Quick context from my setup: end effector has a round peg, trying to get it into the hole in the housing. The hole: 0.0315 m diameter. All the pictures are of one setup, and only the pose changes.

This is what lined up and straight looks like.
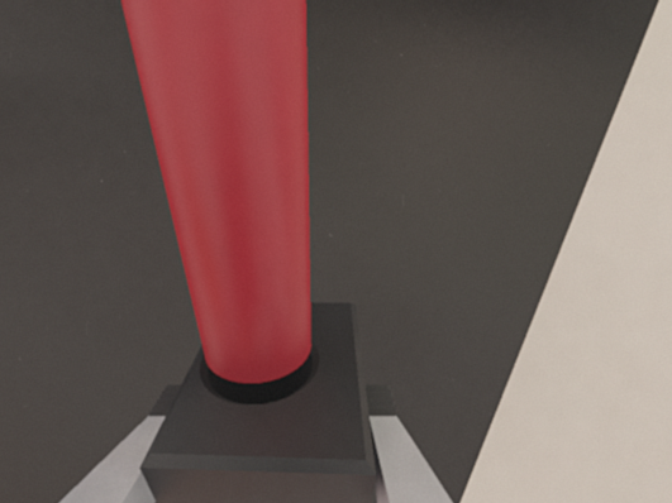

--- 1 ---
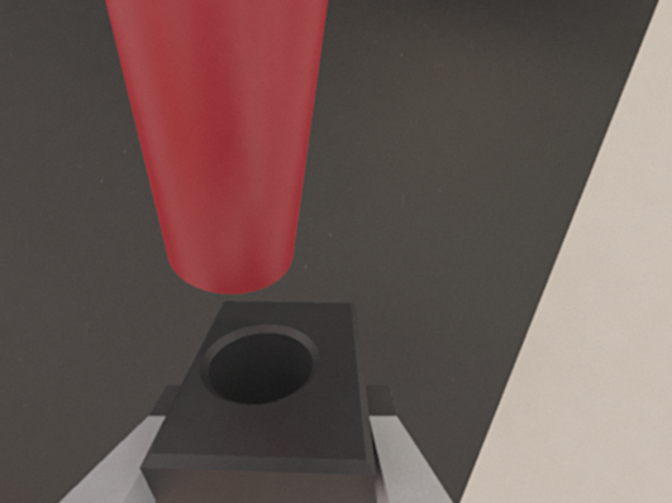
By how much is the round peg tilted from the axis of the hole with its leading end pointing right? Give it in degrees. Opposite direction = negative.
-4.6

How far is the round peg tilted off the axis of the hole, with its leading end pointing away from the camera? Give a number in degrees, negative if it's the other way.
19.5
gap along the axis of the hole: 32.8 mm

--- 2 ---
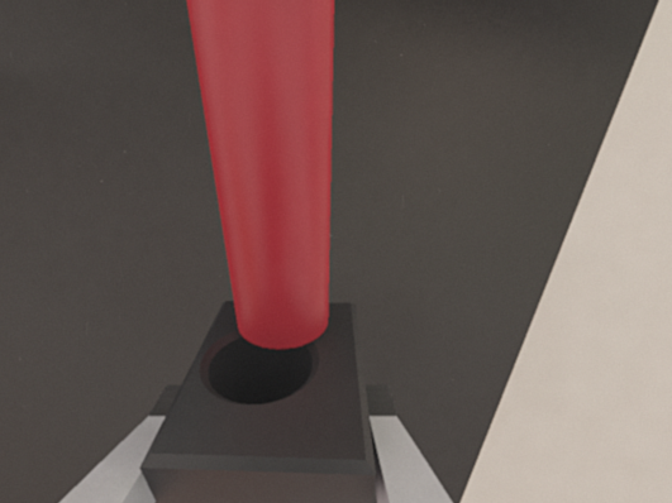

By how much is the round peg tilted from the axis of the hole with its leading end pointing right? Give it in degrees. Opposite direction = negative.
0.0

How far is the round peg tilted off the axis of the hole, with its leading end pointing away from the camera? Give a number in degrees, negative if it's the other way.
0.0
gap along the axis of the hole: 0.1 mm

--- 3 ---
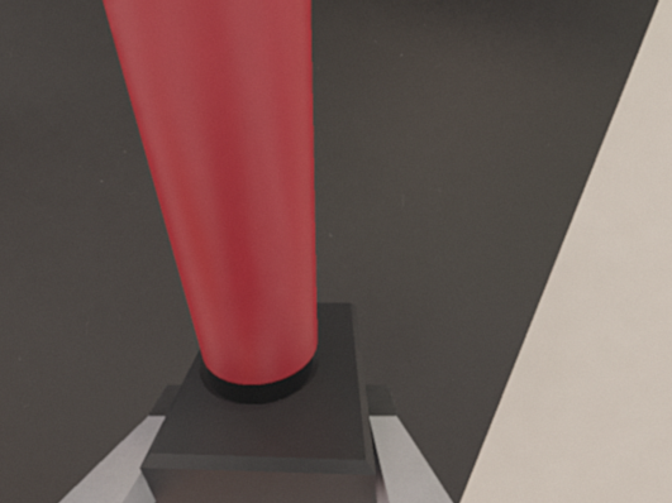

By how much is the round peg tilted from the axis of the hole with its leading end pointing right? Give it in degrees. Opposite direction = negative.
1.2

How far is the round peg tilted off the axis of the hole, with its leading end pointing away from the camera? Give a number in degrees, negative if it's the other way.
1.9
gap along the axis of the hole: 9.0 mm

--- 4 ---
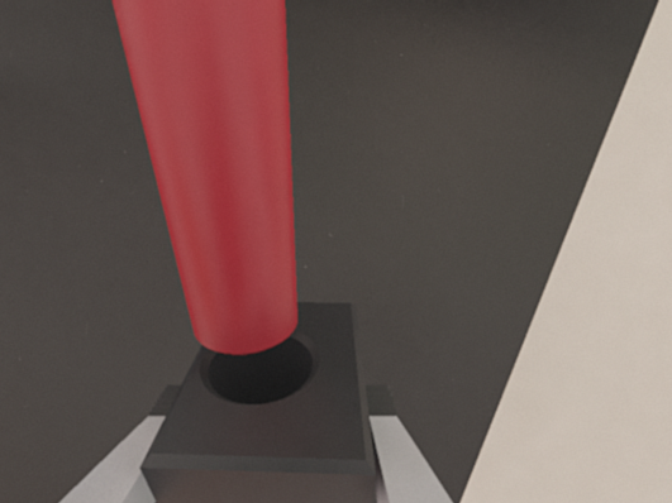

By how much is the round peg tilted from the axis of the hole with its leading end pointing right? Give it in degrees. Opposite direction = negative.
0.0

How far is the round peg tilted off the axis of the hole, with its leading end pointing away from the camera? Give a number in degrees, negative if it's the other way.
0.0
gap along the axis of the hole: 8.1 mm

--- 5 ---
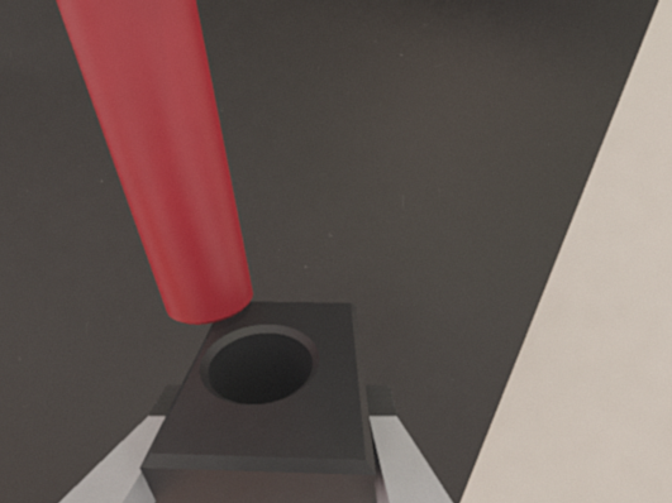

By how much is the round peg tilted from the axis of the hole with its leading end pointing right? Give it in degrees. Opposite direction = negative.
3.5

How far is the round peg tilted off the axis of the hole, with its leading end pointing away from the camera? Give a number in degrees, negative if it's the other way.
-2.8
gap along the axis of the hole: 2.2 mm

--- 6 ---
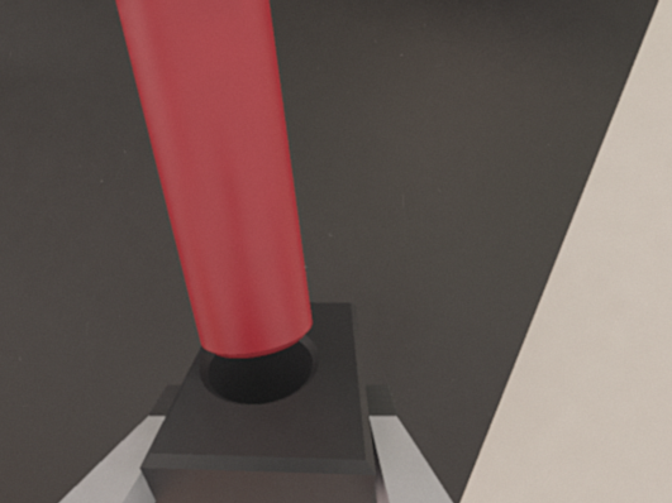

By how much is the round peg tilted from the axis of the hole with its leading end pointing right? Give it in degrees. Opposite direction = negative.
3.6

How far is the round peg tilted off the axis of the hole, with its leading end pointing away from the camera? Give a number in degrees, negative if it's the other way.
-15.4
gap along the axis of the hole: 10.7 mm

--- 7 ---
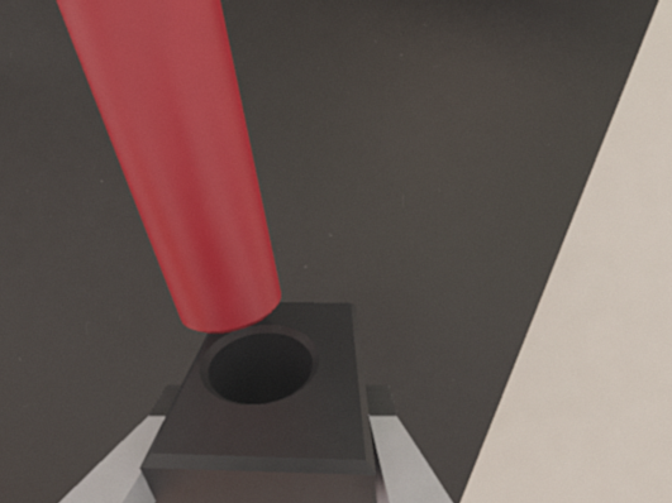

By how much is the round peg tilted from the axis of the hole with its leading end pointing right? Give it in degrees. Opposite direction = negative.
6.4

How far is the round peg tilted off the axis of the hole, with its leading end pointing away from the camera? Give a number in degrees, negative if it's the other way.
-4.5
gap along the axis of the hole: 11.5 mm
